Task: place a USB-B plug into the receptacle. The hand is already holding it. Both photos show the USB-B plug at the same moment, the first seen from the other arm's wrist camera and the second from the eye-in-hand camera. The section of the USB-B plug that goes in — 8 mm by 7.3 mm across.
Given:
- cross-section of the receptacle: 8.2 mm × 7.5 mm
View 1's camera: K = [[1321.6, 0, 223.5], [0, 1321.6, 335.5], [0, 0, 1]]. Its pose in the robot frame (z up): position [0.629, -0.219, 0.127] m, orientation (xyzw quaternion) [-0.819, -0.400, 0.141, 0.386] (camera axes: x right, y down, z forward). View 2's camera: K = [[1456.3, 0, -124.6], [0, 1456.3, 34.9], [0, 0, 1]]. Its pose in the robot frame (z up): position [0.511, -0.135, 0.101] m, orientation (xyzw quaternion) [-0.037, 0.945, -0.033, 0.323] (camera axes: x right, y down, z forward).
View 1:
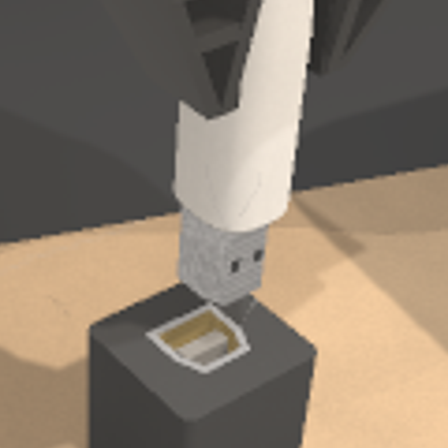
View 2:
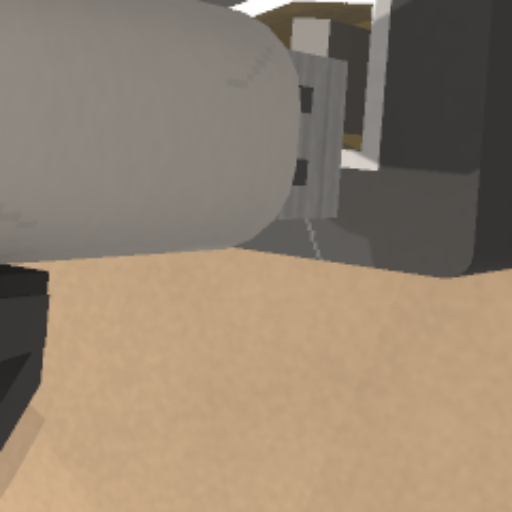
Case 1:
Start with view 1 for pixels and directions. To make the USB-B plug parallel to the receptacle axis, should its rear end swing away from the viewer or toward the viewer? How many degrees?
0°
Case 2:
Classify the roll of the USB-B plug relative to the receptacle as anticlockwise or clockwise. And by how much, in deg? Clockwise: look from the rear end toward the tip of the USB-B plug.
0°
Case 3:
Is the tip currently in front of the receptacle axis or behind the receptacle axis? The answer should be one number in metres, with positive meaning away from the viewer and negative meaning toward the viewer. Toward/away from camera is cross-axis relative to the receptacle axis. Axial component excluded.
+0.0034
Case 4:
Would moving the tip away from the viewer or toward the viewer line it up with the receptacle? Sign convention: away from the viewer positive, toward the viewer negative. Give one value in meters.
-0.0034
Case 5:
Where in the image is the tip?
(222, 282)
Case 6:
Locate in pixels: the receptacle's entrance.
(202, 339)
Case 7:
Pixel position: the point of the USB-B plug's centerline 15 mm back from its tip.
(232, 178)
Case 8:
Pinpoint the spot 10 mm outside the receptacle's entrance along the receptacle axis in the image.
(208, 275)
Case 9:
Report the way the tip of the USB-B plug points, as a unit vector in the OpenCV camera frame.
[-0.08, 0.74, 0.66]
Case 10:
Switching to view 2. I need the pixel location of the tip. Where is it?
(276, 133)
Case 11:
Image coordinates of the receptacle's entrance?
(301, 73)
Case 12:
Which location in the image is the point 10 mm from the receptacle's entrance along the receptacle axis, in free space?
(228, 60)
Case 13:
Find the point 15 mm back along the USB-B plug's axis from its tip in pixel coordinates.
(144, 122)
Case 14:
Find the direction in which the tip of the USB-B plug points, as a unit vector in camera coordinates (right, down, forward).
[0.61, 0.09, 0.79]
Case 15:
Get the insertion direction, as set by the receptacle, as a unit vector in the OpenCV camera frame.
[0.61, 0.09, 0.79]
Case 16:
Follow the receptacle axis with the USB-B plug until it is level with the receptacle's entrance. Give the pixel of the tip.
(320, 137)
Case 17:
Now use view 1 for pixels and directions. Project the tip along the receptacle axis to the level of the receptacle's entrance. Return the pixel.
(218, 322)
